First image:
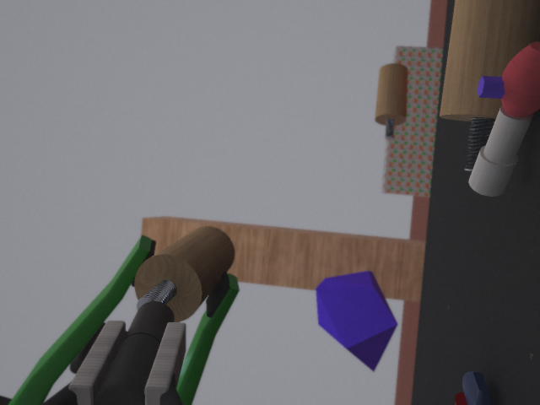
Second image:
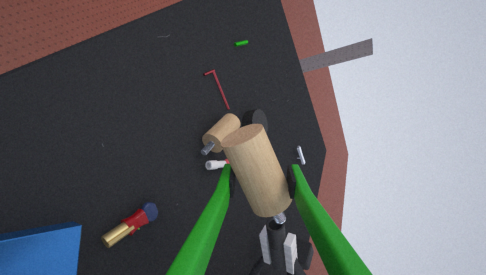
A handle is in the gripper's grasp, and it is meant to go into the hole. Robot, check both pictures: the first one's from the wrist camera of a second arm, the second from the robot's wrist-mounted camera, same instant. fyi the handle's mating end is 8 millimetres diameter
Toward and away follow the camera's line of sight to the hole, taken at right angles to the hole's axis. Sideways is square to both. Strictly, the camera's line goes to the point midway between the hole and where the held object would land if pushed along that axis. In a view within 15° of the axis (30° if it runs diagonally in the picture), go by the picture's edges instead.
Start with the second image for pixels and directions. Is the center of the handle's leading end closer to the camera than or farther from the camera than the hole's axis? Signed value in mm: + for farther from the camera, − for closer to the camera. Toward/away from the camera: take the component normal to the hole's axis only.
-0.2

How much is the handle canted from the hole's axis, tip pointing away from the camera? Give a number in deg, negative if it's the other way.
-1.5

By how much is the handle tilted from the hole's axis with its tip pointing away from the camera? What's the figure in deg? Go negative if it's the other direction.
-1.5

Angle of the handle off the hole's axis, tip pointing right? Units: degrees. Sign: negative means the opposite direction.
14.1

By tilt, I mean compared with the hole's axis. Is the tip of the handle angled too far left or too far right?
Too far right
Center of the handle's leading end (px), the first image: (146, 308)
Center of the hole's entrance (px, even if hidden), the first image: (155, 318)
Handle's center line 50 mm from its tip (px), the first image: (196, 263)
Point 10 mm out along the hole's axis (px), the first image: (161, 303)
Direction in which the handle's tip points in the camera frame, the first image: [-0.20, 0.19, -0.96]
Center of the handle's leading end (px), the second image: (280, 219)
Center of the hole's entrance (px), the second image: (274, 223)
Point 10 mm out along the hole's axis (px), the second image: (273, 213)
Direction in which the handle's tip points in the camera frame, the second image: [0.38, 0.85, 0.36]
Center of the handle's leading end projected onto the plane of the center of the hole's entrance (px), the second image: (281, 223)
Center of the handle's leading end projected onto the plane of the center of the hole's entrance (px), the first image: (144, 313)

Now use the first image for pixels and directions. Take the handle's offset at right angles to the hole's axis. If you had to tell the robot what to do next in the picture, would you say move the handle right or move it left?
I'd say move it right.

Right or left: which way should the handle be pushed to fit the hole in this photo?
It should be pushed to the right.
